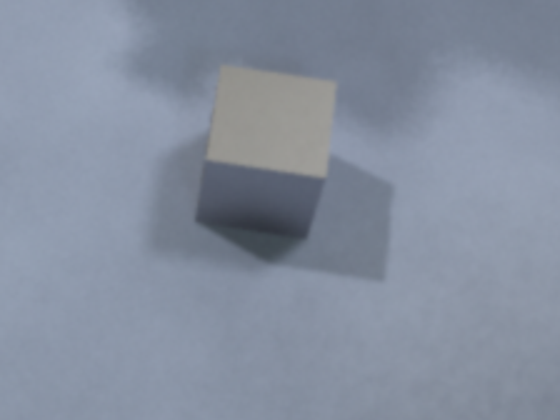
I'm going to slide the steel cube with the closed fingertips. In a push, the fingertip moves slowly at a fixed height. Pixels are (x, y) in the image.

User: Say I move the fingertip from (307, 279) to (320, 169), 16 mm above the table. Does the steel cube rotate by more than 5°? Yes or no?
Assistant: Yes
